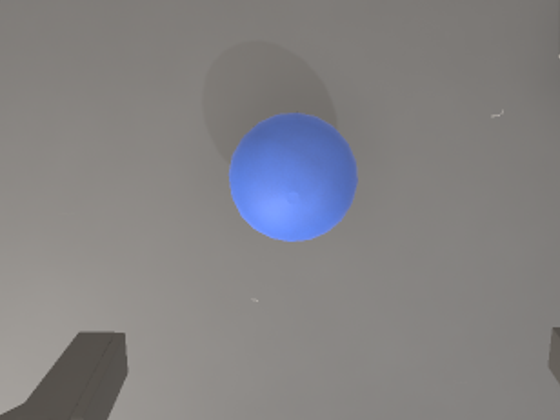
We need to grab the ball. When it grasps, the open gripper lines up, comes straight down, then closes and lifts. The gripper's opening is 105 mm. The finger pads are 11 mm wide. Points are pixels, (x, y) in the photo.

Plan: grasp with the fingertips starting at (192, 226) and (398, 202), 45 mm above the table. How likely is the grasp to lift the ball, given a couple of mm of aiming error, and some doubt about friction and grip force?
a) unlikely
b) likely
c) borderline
c
